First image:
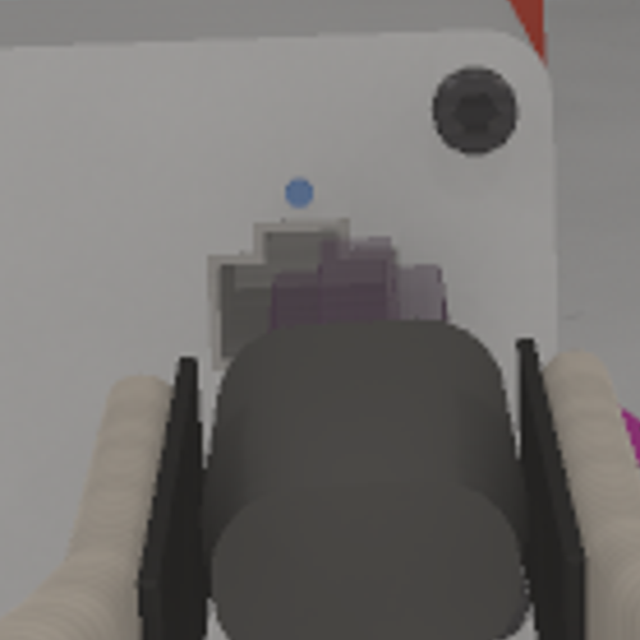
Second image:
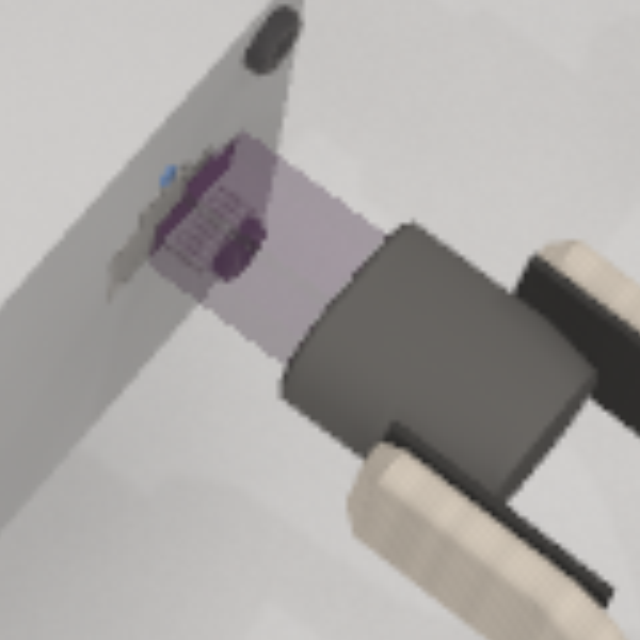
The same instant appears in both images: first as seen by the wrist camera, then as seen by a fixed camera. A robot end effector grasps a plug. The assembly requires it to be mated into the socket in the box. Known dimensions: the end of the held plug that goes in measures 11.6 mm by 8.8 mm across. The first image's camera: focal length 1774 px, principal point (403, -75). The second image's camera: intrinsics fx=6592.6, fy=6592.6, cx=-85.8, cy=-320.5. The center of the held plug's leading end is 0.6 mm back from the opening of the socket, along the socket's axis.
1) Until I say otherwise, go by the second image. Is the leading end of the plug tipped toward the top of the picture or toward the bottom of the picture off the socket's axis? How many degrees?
Up, 1 degree
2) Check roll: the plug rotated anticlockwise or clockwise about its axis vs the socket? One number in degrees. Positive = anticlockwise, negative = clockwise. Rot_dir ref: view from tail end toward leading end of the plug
1
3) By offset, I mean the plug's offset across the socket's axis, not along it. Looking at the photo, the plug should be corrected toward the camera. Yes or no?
Yes
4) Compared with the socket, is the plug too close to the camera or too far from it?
Too far
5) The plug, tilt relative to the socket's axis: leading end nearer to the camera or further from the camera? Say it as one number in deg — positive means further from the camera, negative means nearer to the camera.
-3
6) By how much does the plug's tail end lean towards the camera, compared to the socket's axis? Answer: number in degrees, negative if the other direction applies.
-3
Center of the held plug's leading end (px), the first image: (359, 312)
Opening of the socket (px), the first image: (304, 309)
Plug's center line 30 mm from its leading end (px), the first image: (365, 534)
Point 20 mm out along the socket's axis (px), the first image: (296, 425)
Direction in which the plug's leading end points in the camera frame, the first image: [-0.04, -0.18, 0.98]
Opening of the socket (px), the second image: (159, 223)
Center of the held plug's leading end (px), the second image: (193, 195)
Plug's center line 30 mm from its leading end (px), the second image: (494, 418)
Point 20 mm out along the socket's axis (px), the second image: (360, 366)
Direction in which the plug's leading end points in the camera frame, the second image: [-0.78, -0.57, 0.26]
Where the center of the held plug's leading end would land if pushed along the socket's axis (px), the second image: (187, 191)
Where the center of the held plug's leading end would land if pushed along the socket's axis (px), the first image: (359, 309)
